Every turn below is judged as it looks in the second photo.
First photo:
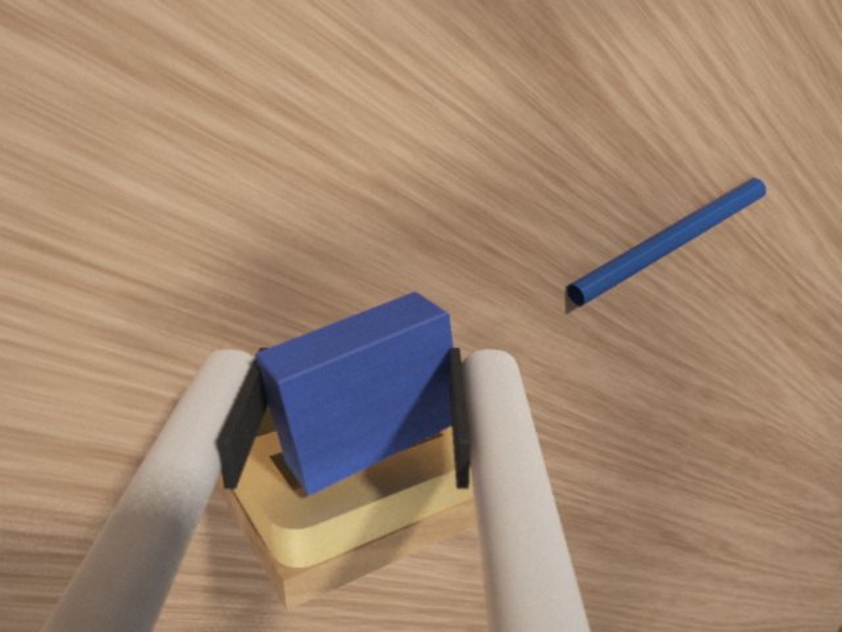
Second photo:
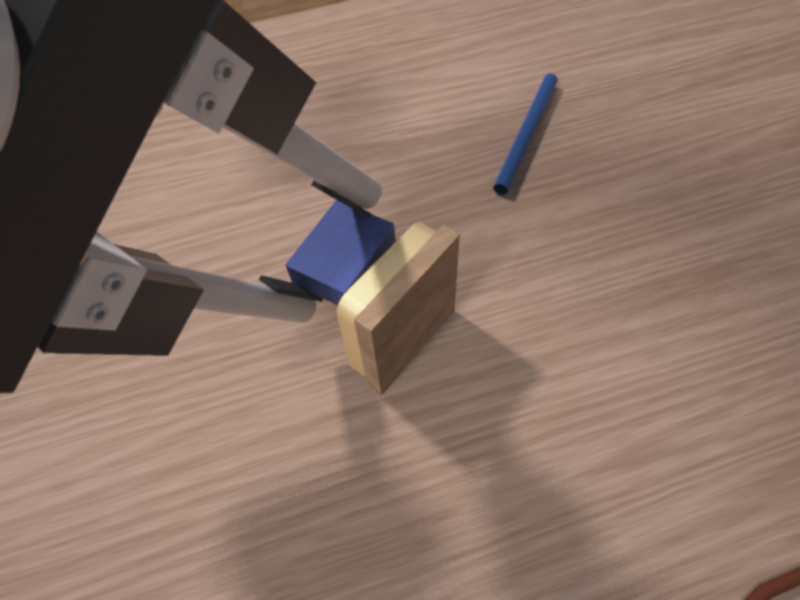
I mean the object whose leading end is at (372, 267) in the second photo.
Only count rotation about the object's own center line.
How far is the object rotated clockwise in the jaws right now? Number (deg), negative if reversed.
31
